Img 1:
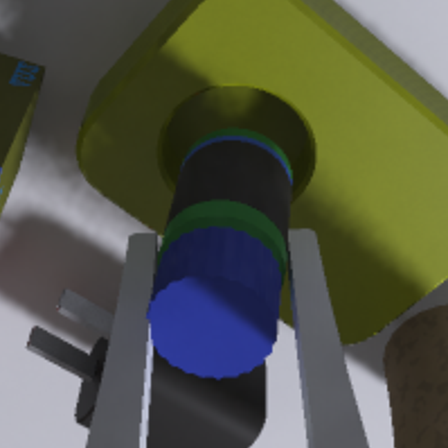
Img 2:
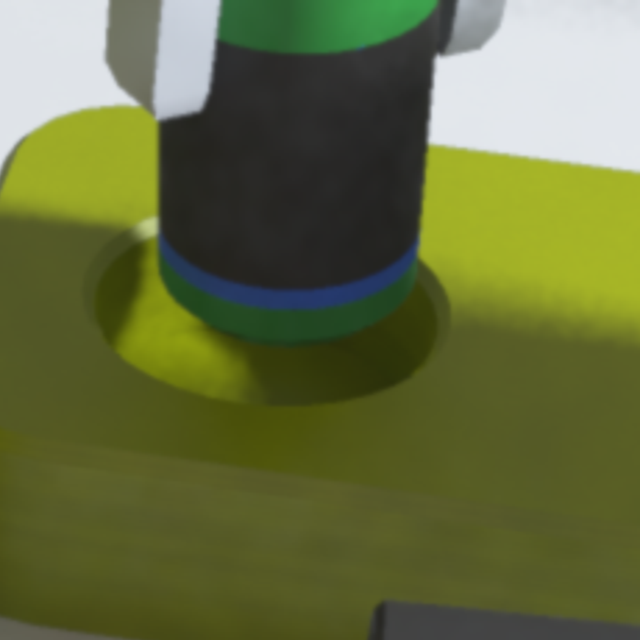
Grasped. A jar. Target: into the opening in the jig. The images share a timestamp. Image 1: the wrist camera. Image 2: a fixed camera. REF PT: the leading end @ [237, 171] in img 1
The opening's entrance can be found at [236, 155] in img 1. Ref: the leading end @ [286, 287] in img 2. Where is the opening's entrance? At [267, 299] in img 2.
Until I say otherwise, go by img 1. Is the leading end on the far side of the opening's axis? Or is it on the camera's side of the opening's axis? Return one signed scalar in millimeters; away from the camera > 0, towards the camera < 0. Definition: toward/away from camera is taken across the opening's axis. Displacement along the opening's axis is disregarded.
2.0
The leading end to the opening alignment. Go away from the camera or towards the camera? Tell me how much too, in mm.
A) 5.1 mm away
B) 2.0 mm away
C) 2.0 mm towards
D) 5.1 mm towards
C
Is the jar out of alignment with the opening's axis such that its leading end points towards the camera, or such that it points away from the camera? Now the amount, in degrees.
Away, 0.1°
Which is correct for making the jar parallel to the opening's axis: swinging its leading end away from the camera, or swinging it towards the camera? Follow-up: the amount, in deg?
Towards, 0.1°
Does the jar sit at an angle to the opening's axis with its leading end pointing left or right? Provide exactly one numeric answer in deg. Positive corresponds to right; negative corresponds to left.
4.0
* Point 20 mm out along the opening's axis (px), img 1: [234, 216]
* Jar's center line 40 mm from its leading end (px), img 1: [214, 312]
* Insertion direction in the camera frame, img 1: [0.03, -0.52, 0.86]
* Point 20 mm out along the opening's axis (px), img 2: [292, 62]
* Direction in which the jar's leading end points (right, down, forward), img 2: [0.01, 0.66, 0.75]
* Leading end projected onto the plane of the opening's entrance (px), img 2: [283, 311]
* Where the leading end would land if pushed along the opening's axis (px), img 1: [237, 165]
